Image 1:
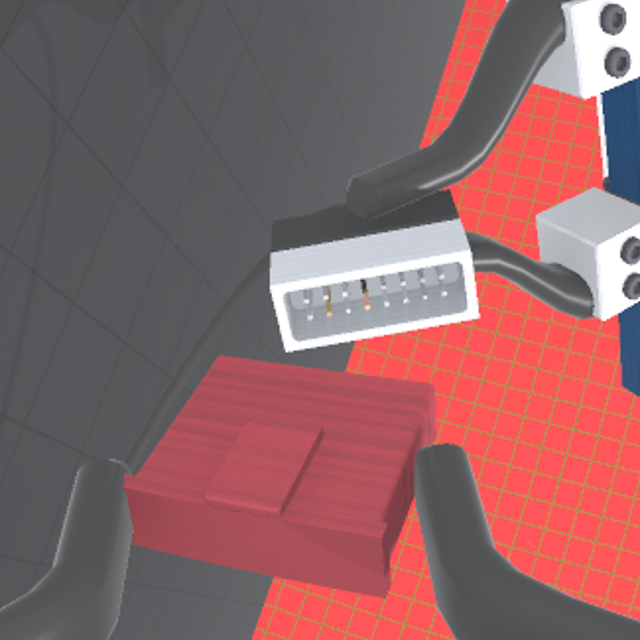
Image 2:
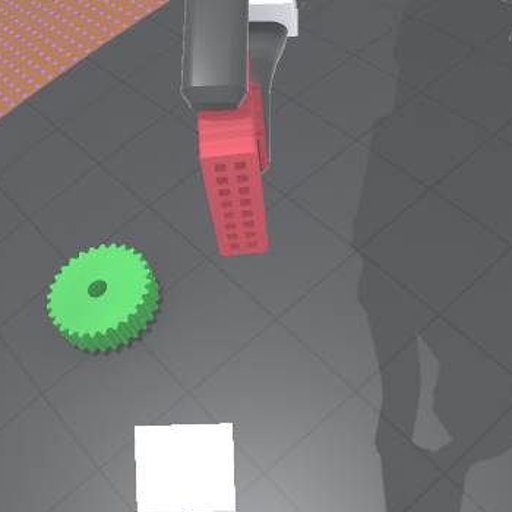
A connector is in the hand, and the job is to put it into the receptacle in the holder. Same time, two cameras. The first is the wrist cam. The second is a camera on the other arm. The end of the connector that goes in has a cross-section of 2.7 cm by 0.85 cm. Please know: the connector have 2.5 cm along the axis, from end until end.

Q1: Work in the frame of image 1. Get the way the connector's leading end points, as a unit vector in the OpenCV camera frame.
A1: [0.34, -0.49, 0.80]
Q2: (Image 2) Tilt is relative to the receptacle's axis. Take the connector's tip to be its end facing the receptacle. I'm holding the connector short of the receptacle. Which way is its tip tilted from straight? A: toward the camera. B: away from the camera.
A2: A
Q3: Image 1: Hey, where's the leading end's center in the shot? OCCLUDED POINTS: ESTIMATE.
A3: (325, 396)
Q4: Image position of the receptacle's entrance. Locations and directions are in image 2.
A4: (188, 424)
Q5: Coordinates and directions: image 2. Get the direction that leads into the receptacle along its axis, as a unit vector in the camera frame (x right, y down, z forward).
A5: [0.03, 1.00, -0.07]
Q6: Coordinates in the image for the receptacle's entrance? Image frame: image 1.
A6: (376, 302)
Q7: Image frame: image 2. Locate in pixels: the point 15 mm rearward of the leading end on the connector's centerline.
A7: (231, 140)
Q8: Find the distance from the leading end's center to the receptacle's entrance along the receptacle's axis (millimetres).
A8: 33.9
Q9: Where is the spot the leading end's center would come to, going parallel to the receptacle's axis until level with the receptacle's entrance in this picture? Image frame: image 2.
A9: (245, 423)
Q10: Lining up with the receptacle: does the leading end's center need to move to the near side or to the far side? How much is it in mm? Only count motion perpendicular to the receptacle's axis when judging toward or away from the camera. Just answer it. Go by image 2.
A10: 7.2 mm to the near side
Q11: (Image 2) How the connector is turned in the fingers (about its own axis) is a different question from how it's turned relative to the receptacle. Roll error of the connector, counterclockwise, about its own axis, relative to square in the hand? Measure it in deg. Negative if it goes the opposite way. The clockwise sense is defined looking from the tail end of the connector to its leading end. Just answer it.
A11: 4
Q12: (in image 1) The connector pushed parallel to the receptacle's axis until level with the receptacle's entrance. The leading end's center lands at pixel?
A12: (319, 262)
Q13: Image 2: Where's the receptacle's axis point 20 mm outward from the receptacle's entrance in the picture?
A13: (184, 287)
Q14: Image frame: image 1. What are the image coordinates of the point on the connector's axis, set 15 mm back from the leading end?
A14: (281, 480)
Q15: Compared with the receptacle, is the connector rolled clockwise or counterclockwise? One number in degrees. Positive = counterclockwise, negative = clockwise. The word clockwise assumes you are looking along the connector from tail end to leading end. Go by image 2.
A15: -6
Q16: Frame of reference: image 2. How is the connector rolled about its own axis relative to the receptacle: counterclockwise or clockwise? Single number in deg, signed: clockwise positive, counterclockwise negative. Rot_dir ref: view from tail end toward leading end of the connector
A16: 6
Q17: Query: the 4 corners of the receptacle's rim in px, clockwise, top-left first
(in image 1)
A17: (281, 292), (462, 260), (468, 311), (293, 342)
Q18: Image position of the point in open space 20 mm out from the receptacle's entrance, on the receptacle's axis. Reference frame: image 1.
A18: (387, 377)
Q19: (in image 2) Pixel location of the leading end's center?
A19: (237, 208)
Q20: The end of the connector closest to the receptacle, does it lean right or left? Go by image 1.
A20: It leans right.
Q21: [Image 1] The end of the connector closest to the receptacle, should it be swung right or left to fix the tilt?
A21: It should be swung left.
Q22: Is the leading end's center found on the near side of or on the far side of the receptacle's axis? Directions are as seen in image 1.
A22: near side
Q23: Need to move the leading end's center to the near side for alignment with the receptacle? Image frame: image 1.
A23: no
